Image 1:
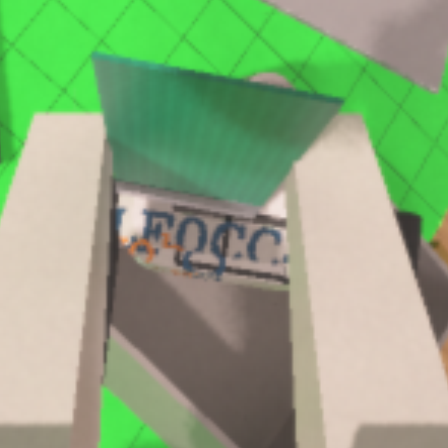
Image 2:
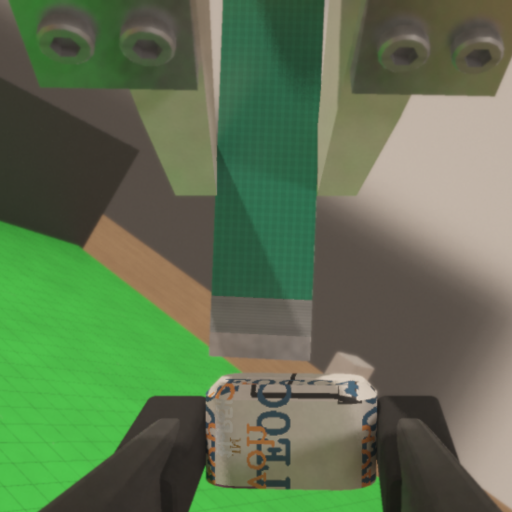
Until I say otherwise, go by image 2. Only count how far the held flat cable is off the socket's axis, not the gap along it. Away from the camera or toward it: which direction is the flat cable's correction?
Toward the camera.
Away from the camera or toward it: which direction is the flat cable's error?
Away from the camera.
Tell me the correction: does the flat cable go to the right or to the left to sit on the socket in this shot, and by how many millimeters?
To the right, 6.8 millimeters
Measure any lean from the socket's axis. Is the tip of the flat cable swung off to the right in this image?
No.
